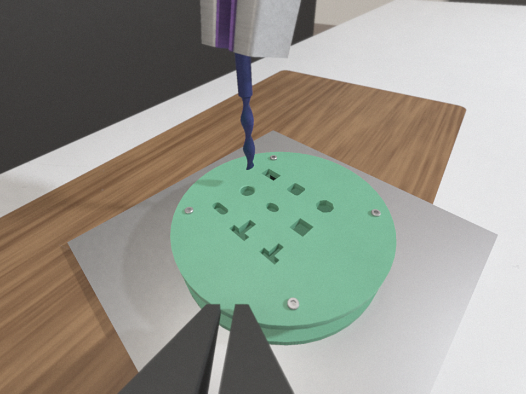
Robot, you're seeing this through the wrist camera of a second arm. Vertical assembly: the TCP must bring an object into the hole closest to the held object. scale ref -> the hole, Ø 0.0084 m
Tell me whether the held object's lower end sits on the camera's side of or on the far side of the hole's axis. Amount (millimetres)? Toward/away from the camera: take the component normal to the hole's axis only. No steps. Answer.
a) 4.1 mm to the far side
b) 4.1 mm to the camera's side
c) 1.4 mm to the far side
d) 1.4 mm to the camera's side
a

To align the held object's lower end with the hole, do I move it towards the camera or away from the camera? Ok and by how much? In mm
4.1 mm towards

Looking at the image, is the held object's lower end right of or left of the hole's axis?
Right

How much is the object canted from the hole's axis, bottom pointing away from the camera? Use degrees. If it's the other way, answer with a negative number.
0

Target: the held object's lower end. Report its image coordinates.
(250, 167)

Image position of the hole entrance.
(247, 190)

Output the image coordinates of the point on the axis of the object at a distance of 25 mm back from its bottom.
(247, 125)

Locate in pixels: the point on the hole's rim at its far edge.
(246, 185)

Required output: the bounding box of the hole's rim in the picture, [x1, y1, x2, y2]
[240, 185, 254, 195]

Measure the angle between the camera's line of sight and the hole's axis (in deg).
48

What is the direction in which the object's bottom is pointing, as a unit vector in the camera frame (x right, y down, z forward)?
[0.02, 0.73, 0.69]

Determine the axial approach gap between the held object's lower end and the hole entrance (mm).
13.3

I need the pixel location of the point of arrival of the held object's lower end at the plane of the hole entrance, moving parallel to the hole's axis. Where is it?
(251, 185)

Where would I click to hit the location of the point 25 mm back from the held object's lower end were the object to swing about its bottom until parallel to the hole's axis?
(247, 125)
